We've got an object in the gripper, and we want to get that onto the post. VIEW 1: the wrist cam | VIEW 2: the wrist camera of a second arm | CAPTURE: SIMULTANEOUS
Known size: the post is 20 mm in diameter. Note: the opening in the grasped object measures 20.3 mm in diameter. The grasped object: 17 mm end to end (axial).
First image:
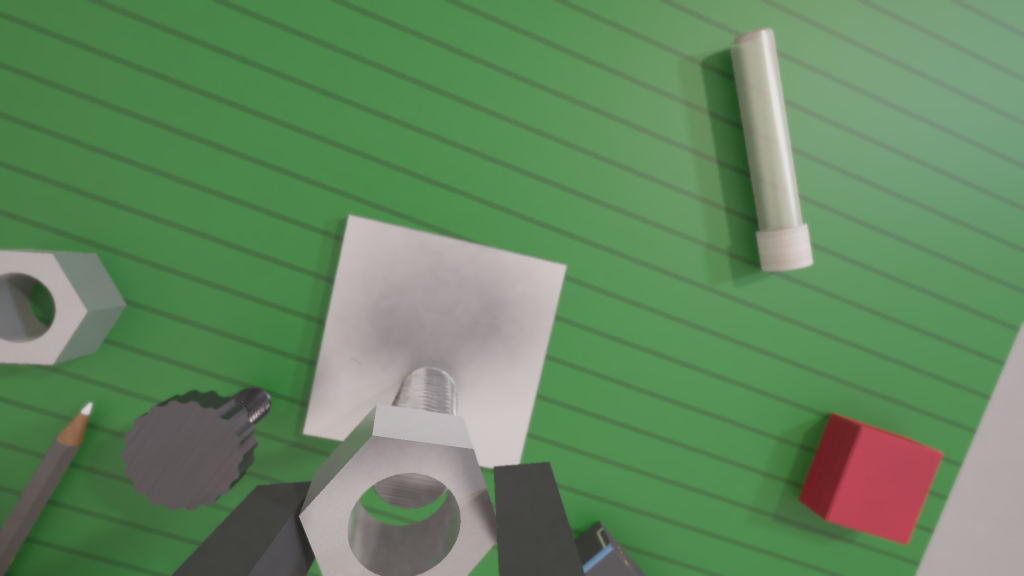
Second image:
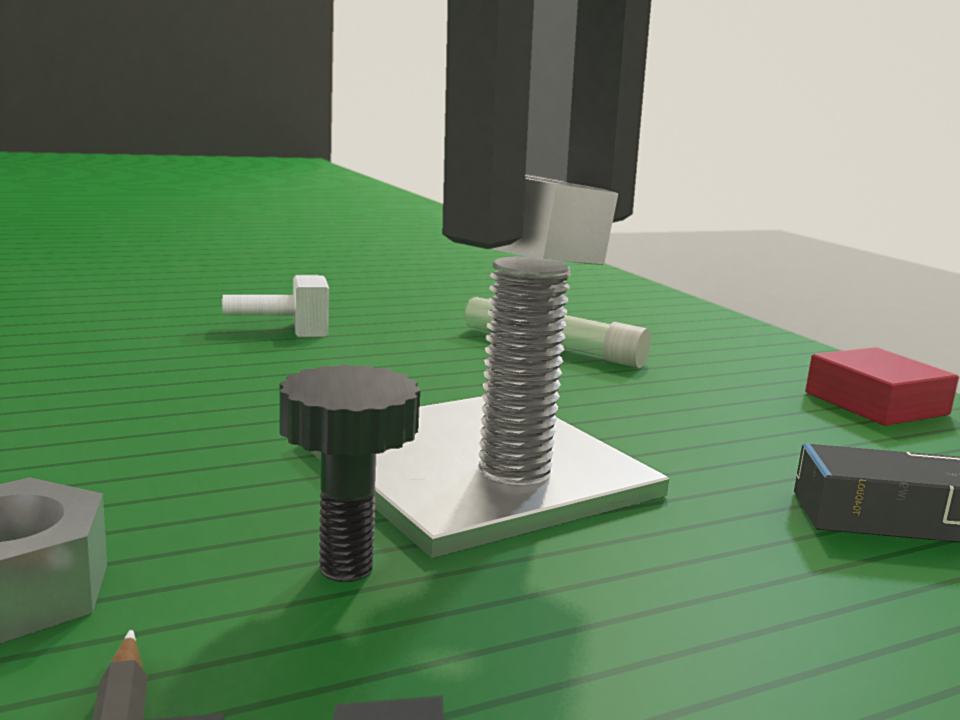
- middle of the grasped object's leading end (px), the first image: (404, 480)
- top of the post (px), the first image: (411, 469)
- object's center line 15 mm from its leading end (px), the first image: (405, 519)
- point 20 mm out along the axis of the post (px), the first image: (399, 518)
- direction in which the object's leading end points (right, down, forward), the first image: [-0.22, -0.11, 0.97]
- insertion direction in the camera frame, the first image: [-0.10, -0.08, 0.99]
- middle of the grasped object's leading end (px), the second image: (532, 250)
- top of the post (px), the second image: (531, 264)
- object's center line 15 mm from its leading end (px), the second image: (543, 188)
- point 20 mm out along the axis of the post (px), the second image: (538, 181)
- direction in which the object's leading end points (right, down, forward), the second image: [-0.16, 0.96, 0.22]
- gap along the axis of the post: 3.7 mm
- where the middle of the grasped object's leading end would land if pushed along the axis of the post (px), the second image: (531, 264)
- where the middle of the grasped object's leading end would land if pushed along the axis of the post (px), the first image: (406, 473)

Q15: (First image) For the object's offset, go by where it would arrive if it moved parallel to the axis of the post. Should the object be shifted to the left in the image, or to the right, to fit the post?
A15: It should be shifted to the right.

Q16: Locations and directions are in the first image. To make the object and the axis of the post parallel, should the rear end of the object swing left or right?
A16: left

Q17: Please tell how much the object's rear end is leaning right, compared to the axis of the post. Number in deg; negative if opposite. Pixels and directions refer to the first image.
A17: 7

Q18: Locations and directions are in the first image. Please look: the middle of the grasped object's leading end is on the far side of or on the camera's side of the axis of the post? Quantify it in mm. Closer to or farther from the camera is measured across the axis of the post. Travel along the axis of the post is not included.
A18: far side, 1.0 mm

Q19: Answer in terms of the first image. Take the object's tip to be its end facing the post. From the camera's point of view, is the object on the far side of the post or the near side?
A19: The far side
